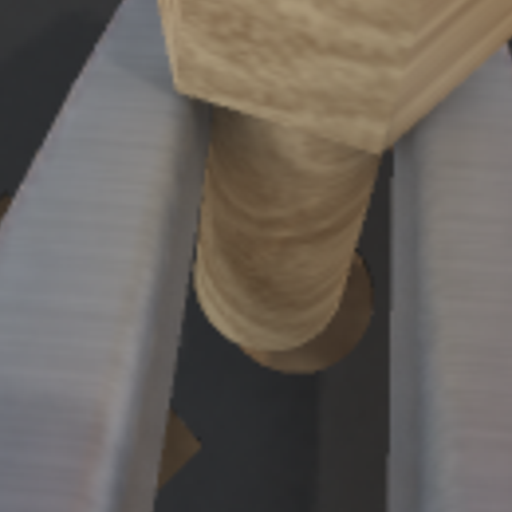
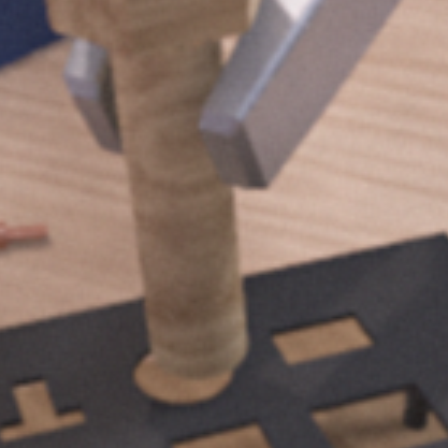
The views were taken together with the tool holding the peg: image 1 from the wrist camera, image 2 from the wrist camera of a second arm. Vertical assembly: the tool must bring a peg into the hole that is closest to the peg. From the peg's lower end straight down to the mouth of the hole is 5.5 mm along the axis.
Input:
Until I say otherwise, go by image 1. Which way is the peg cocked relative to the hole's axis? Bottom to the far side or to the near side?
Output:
Near side

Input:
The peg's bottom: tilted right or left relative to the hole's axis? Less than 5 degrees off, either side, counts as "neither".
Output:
neither

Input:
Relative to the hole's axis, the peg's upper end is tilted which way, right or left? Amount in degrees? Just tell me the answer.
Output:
1 degree right
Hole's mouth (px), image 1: [297, 292]
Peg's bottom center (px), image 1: [269, 275]
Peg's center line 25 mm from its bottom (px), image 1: [290, 167]
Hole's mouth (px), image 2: [182, 369]
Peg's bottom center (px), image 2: [199, 347]
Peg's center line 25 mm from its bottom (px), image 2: [184, 217]
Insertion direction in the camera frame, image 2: [0.05, 0.82, 0.57]
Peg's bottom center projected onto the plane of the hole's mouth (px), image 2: [200, 374]
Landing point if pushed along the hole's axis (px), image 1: [267, 291]

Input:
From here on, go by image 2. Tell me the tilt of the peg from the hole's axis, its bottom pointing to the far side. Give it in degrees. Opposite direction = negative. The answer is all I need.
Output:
3

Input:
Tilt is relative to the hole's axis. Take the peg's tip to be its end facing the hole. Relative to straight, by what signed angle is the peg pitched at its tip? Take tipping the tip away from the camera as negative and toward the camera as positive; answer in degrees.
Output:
-3°
